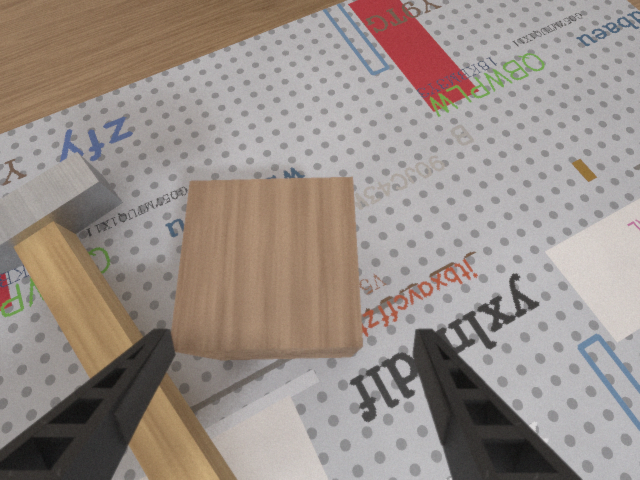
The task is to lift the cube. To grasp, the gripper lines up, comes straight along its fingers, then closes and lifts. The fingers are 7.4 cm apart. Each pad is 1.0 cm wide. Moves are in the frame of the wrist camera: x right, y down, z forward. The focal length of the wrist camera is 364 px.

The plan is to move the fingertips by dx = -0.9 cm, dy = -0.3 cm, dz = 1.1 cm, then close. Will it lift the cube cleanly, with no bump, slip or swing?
Yes.

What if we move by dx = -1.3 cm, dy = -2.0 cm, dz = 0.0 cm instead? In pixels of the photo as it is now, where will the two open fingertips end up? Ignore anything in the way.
[131, 278] and [371, 277]

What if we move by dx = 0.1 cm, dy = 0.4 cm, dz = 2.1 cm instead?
[198, 336] and [401, 336]

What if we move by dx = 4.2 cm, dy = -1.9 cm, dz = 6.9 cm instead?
[313, 264] and [462, 264]

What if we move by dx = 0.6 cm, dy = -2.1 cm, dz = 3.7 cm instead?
[224, 264] and [405, 264]

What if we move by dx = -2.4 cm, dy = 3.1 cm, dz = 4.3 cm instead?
[158, 385] and [331, 385]

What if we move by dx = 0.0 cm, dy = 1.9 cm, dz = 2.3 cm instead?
[198, 376] and [397, 376]

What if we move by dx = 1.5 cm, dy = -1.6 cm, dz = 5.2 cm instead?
[252, 274] and [417, 274]
